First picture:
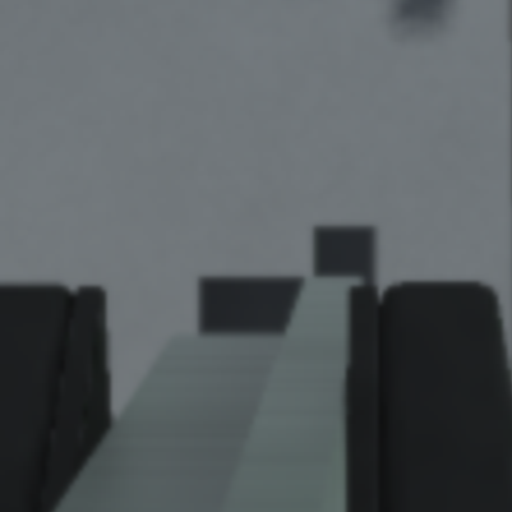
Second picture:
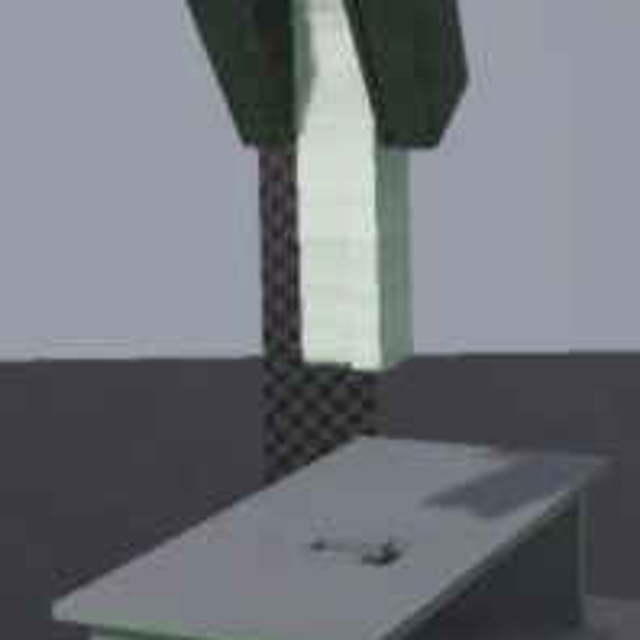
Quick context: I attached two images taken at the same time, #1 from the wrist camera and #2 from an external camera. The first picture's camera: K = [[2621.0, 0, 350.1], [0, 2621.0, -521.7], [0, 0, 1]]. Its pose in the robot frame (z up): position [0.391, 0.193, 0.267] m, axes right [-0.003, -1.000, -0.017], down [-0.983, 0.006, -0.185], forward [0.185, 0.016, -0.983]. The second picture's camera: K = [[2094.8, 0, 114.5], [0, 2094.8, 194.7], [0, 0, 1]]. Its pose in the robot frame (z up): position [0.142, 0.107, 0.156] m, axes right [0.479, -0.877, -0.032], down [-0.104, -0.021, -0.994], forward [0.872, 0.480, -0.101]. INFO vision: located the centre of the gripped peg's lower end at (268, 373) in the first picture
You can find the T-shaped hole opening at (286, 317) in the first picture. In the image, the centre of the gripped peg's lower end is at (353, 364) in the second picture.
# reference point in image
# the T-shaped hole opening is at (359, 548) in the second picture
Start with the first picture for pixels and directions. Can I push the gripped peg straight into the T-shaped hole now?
Yes. It's lined up and straight, so guide it straight in.
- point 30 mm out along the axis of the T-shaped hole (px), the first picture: (264, 388)
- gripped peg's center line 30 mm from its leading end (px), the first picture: (232, 472)
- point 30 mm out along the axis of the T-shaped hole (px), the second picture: (354, 298)
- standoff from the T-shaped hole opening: 22.2 mm
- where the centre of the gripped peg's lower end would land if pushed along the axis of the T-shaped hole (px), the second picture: (357, 548)
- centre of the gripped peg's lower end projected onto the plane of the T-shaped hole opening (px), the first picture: (284, 322)
